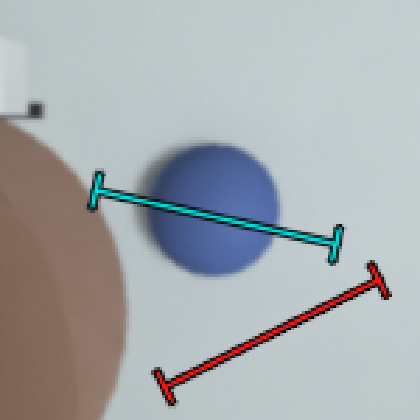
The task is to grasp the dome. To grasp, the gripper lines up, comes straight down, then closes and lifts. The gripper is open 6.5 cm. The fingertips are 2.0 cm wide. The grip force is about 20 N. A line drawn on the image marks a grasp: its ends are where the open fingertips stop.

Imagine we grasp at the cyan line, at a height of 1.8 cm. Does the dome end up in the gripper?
No
